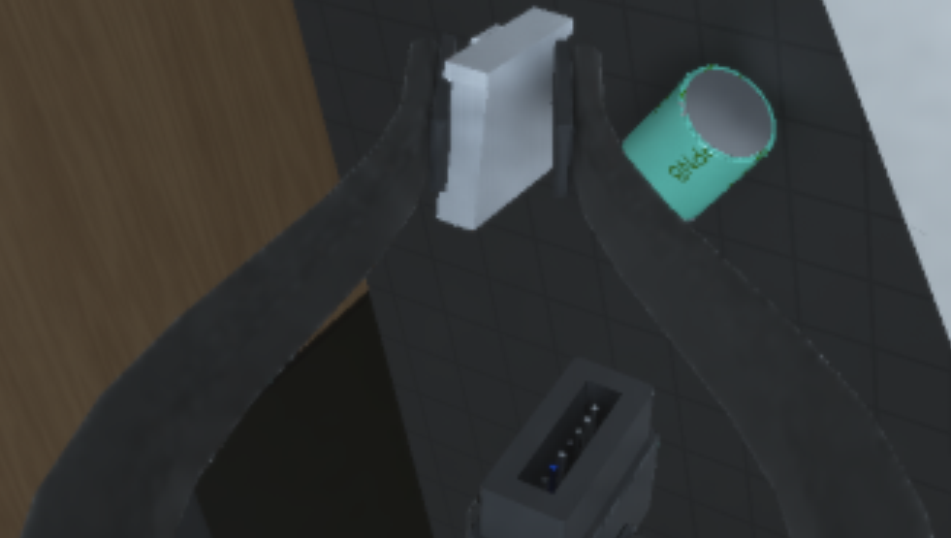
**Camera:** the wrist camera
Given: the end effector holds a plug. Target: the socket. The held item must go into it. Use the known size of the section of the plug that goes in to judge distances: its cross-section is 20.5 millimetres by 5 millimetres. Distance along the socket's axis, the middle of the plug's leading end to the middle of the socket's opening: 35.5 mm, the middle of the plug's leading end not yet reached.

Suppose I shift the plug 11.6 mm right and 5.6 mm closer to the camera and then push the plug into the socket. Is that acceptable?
No. Swing the plug's back end 3 degrees left and 11 degrees closer to the camera, pivoting on its leading end. Then make that move, and guide it straight in.

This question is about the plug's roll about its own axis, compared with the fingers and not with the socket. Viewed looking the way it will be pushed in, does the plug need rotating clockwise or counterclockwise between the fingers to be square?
counterclockwise

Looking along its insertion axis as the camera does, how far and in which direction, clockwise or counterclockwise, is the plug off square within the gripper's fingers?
It's 27° clockwise off square in the fingers.

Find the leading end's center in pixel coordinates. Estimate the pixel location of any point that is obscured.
(496, 194)

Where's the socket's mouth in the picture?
(571, 434)

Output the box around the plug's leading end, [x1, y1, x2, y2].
[436, 159, 551, 232]

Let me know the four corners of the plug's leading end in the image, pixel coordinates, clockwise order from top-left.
(436, 219), (516, 159), (551, 170), (473, 232)

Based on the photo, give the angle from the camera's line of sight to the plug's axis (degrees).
63

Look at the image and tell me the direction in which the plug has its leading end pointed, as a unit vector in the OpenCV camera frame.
[-0.12, 0.89, 0.44]

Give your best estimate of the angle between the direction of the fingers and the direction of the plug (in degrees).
91

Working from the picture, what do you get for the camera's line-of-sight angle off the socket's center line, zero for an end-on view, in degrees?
44

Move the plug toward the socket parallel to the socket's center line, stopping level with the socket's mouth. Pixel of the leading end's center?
(486, 399)

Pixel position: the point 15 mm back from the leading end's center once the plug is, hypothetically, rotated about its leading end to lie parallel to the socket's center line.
(500, 94)
